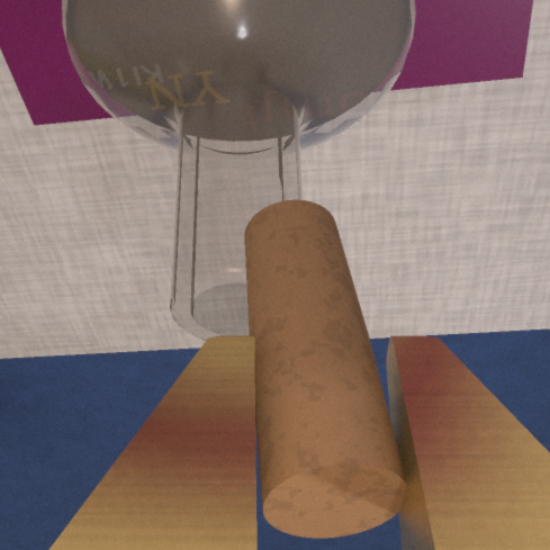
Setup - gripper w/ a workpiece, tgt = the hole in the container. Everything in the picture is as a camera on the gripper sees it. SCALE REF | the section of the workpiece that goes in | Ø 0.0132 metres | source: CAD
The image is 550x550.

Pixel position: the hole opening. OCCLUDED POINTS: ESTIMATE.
(239, 310)
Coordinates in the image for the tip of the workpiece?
(290, 233)
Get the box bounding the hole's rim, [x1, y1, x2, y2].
[190, 283, 288, 336]
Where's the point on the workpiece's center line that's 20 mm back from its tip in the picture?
(312, 364)
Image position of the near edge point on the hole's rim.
(237, 283)
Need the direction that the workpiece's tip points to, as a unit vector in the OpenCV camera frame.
[-0.08, -0.70, 0.70]
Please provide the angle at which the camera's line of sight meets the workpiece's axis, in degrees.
46 deg
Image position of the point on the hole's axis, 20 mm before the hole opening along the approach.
(239, 439)
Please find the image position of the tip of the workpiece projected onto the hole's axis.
(239, 331)
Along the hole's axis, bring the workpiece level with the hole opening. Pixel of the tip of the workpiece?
(289, 212)
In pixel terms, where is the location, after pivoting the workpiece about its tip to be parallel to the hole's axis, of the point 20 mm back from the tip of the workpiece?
(297, 377)
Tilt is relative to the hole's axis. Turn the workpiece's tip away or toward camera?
toward
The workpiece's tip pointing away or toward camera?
away
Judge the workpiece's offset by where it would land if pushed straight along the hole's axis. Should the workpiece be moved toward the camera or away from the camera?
away from the camera
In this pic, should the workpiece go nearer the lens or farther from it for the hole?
Farther
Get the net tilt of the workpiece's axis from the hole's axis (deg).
8 deg
